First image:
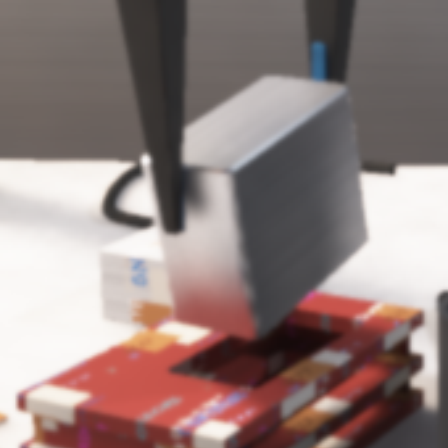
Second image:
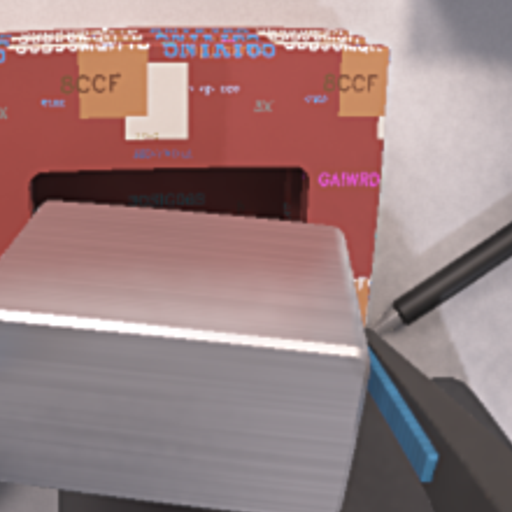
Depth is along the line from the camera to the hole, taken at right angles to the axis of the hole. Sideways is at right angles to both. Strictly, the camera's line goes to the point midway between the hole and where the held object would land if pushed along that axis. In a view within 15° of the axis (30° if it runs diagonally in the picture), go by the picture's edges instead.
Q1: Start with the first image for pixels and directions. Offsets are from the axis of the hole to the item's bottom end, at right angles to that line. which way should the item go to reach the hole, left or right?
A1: left
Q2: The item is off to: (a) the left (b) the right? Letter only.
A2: b
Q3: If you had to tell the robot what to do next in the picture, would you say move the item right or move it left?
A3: I'd say move it left.
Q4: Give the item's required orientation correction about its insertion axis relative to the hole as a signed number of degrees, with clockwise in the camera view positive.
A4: -2°
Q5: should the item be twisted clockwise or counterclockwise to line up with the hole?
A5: counterclockwise
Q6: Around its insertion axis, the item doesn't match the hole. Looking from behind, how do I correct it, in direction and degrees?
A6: Counter-clockwise by 2°
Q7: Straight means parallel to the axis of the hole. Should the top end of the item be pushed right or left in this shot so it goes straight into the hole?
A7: Right.
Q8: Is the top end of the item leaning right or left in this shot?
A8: Left.
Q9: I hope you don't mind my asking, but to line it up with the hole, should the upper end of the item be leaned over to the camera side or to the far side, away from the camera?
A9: Far side
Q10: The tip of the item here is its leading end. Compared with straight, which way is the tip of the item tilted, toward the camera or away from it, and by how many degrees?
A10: Away from the camera, 11°
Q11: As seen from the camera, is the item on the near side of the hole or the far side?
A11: near
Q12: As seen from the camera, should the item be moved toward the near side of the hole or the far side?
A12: far
